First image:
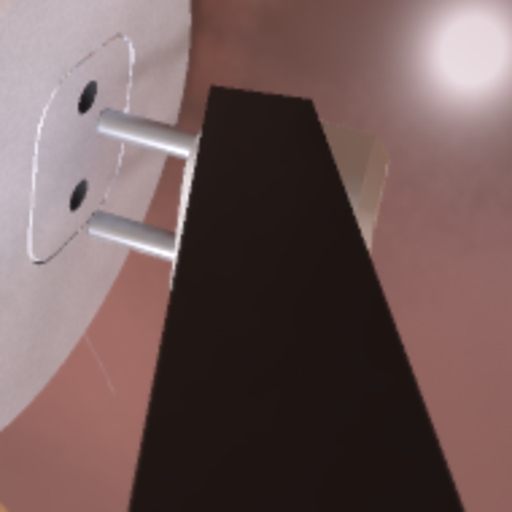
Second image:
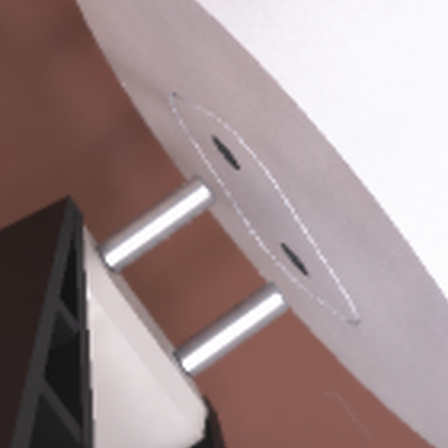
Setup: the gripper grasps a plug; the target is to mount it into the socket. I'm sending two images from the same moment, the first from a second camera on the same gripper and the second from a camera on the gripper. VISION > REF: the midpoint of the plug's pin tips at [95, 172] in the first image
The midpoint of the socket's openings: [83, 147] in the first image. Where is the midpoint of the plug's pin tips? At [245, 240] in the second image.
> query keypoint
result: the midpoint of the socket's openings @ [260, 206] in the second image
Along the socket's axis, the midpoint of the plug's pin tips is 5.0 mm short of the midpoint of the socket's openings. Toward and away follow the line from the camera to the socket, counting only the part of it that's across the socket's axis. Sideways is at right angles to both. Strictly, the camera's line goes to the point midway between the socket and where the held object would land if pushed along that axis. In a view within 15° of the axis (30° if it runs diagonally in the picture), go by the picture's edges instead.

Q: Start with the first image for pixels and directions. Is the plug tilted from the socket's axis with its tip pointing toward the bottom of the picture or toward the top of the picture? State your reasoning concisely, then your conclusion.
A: Tip at [95, 172]
30 mm back along its center line: [280, 225]
If it were straight, that would be at [270, 245]
The difference has a component of 22.8 px toward the top of the picture
At about 7.03 px/mm, that's 22.8 / 7.03 = 3.2 mm
Its back end leans asin(3.2 / 30) = 6° that way, so its tip points toward the bottom of the picture
Answer: down
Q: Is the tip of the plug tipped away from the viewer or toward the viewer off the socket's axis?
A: toward
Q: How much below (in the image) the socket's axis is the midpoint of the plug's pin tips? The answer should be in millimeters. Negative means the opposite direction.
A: 2.8
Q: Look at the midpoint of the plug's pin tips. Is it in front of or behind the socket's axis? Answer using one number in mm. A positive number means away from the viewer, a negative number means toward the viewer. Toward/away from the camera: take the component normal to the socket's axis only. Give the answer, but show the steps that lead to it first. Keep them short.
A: The first image: tip at [95, 172], socket at [83, 147]
The second image: tip at [245, 240], socket at [260, 206]
Let g be the gap along the axis, d the offset away from the first image's camera, and s the offset downward in the first image
s ≈ 2.8 mm
In the first image it looks 3.3 mm out along the axis: 0.92 g + 0.4 d = 3.3
In the second image it looks 2.1 mm across the axis (down is positive): -0.94 d - 0.33 s = 2.1
Solving: g = 5.0 mm, d = -3.2 mm
Answer: -3.2
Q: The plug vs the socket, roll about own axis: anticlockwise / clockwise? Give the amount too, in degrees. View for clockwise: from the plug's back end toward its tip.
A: clockwise, 1°
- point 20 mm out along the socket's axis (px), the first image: [192, 192]
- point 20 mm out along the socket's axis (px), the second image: [143, 302]
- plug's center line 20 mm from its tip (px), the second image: [118, 331]
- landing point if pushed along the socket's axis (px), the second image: [275, 216]
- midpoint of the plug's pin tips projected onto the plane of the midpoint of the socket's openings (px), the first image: [68, 161]
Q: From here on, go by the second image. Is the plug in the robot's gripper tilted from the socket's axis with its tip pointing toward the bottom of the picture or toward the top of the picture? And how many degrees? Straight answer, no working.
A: down, 4°
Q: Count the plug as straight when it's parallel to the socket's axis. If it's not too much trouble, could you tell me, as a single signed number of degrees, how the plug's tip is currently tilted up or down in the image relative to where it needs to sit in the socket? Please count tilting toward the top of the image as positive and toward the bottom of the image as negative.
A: -4°
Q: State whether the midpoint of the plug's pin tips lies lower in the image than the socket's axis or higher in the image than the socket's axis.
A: lower
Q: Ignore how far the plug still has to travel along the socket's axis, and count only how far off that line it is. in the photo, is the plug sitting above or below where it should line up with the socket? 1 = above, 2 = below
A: 2
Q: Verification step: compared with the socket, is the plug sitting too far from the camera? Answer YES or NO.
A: NO
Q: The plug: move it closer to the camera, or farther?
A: Farther
